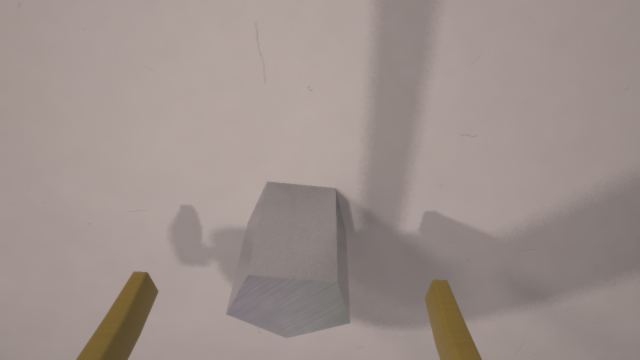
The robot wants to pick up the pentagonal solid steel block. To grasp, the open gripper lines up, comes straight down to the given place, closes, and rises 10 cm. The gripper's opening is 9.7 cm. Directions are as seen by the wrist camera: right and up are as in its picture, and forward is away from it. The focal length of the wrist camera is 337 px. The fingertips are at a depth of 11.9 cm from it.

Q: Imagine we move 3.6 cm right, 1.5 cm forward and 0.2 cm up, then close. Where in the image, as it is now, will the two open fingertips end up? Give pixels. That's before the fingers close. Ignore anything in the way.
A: [261, 264] and [505, 271]

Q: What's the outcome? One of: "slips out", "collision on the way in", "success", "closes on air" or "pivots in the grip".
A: collision on the way in
